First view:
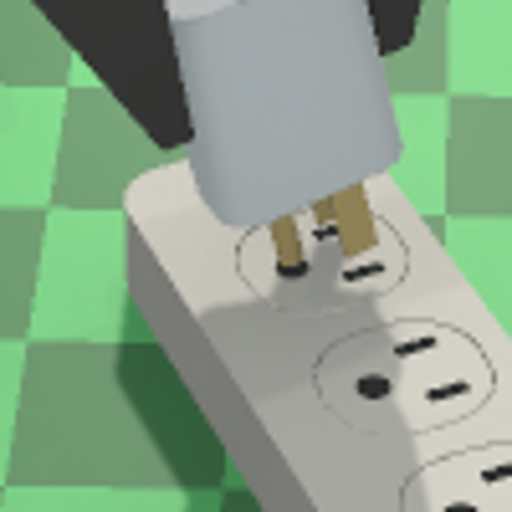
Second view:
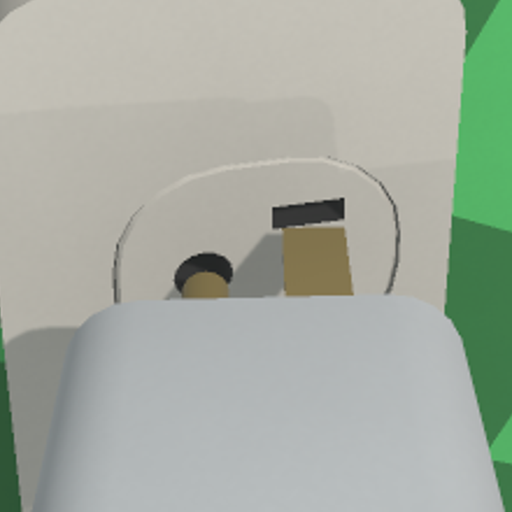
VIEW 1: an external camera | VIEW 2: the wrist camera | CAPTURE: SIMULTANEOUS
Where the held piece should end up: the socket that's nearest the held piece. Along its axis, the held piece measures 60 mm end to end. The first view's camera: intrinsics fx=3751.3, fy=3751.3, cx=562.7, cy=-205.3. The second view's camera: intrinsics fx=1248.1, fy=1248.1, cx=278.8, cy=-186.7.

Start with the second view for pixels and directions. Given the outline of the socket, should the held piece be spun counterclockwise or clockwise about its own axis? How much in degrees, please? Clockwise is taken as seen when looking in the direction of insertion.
0 degrees
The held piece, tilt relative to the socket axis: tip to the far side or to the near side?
Far side
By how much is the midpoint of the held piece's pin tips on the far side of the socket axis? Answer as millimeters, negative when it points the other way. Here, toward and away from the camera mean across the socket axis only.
0.0
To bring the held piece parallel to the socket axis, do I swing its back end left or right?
Right
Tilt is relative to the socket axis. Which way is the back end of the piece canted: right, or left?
It's canted left.
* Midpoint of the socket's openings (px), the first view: [322, 258]
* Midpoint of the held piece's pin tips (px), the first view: [322, 246]
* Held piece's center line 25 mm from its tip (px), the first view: [290, 132]
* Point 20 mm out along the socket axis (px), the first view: [322, 170]
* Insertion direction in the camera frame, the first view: [-0.04, 0.84, 0.54]
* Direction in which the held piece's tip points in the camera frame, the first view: [0.19, 0.86, 0.48]
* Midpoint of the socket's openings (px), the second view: [259, 268]
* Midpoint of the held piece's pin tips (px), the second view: [263, 287]
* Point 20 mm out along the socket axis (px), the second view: [299, 428]
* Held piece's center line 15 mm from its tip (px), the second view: [265, 389]
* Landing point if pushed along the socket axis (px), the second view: [258, 268]
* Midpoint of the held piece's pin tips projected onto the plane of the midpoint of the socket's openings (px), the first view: [322, 258]
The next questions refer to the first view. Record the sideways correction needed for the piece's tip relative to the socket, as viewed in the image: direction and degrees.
Left, 13°
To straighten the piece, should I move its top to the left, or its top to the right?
Top to the right
